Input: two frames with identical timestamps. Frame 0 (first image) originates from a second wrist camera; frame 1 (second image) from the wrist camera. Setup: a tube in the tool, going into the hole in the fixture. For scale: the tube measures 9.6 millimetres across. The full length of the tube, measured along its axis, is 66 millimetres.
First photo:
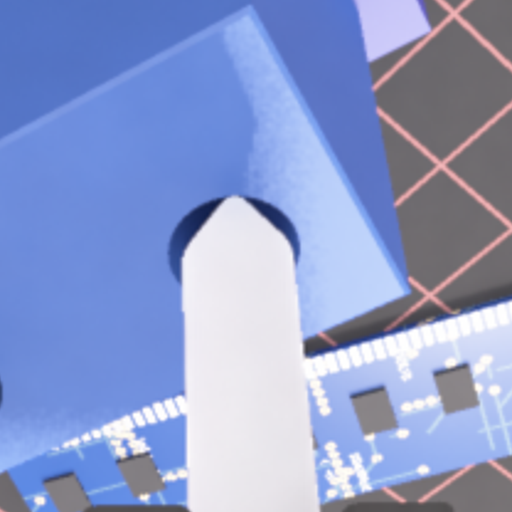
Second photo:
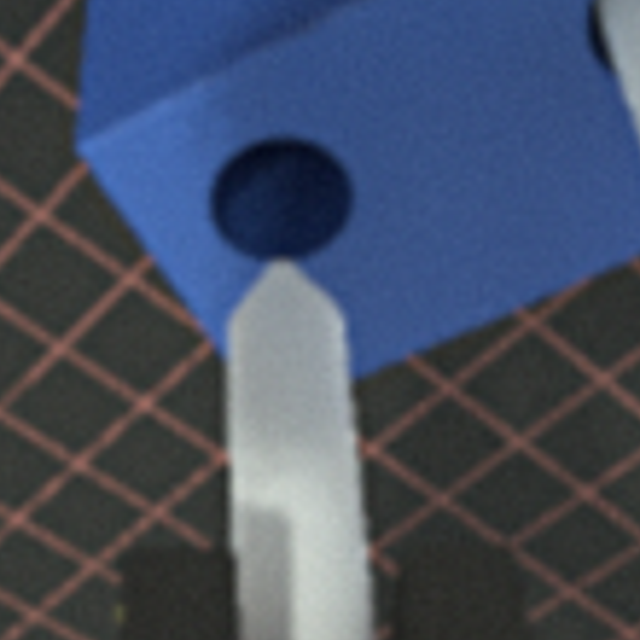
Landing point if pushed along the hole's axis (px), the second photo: (281, 261)
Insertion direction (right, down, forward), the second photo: [0.02, -0.74, 0.68]
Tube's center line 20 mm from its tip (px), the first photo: (243, 348)
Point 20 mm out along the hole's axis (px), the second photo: (290, 347)
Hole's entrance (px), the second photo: (281, 201)
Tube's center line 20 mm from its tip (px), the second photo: (291, 421)

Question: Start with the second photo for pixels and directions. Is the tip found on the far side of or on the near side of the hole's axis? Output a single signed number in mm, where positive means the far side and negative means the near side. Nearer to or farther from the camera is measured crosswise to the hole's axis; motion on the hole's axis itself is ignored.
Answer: 6.0

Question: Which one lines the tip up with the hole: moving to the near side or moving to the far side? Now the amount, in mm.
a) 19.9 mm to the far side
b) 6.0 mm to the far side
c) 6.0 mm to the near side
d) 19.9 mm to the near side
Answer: c
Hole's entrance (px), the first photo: (233, 252)
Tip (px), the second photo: (281, 271)
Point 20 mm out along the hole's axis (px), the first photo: (242, 392)
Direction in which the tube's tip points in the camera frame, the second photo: [0.02, -0.74, 0.68]
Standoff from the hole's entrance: 1.6 mm
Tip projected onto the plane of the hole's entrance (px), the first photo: (233, 197)
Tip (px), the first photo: (234, 208)
